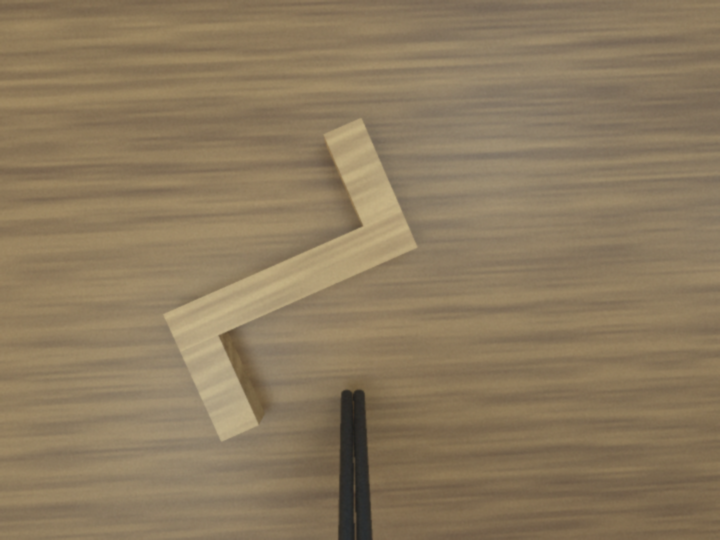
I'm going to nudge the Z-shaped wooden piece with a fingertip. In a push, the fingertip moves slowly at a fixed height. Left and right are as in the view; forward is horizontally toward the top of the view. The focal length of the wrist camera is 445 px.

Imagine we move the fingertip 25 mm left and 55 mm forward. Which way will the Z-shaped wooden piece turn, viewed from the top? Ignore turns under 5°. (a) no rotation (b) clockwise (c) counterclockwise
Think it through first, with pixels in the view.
The push goes from (353, 409) to (283, 257).
In the view, it goes mostly up.
The center of mass is at (292, 279).
The push's line passes through the center of mass.
Pushing up, through the center of mass, slides it with almost no turn.
Answer: a

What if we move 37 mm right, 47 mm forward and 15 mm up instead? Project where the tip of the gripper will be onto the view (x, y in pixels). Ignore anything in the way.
(467, 281)

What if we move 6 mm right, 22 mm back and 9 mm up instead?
(370, 479)

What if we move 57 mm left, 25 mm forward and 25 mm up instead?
(165, 356)
